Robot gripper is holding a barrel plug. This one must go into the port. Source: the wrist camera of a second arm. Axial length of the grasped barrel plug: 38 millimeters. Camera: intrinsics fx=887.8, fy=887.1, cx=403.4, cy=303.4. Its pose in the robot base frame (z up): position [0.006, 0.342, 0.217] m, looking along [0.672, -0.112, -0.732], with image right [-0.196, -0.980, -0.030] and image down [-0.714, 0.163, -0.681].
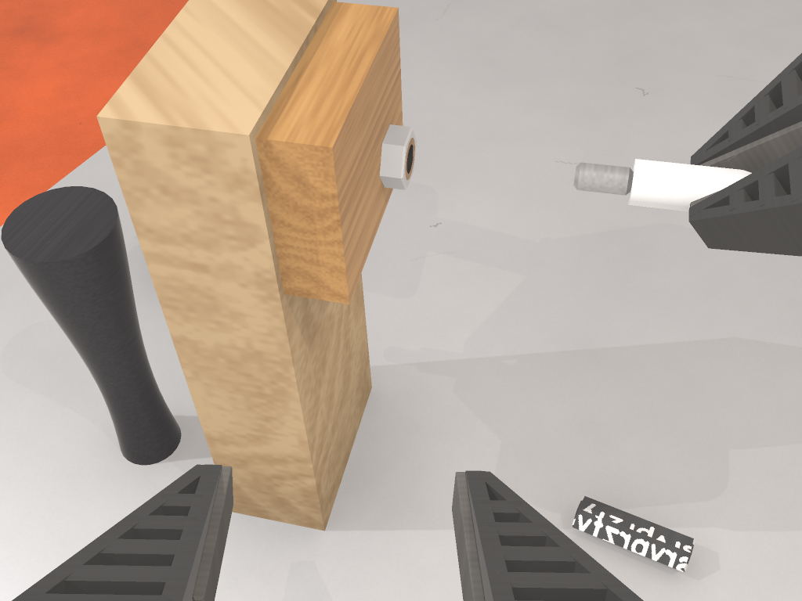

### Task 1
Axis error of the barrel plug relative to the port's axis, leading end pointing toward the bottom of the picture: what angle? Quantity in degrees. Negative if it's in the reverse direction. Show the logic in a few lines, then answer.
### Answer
Leading end at (575, 175)
20 mm back along its center line: (679, 186)
If it were straight, that would be at (679, 188)
The difference has a component of 1.6 px toward the top of the picture
At about 5.25 px/mm, that's 1.6 / 5.25 = 0.3 mm
Its back end leans asin(0.3 / 20) = 1° that way, so its leading end points toward the bottom of the picture
=> +1
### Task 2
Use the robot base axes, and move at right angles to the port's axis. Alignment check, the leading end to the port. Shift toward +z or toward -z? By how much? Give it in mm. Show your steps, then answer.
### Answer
Move toward the bottom of the picture ≈ 0.7 mm, along [-0.57, 0.26, -0.78]
Move further from the camera ≈ 3.4 mm, along [0.71, -0.33, -0.62]
z: 0.7 × -0.78 + 3.4 × -0.62 = -2.7 mm
=> -z, 2.7 mm
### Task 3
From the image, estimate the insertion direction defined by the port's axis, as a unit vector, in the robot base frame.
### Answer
[0.42, 0.91, 0.00]
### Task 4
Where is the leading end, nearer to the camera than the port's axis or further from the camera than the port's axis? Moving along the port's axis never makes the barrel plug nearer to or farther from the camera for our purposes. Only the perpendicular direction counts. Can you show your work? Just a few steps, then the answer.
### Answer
Leading end at (575, 175), port at (410, 159)
Gap along the axis ≈ 34.1 mm
Pushed straight in, it lands at (407, 155)
Its miss has a component of 3.3 px nearer to the camera
Scale that way ≈ 0.95 px/mm
Offset = 3.3 / 0.95 = 3.5 mm
=> Nearer
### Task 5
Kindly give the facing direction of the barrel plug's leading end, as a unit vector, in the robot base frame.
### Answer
[0.42, 0.91, -0.02]
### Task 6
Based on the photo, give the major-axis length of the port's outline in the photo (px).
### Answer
30 px
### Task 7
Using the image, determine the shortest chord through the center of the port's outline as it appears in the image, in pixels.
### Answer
6 px
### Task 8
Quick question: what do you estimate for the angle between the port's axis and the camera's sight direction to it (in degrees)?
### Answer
79 degrees
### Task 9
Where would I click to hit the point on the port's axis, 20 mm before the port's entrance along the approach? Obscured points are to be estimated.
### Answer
(505, 170)
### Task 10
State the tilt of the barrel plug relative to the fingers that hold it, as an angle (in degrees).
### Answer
38 degrees
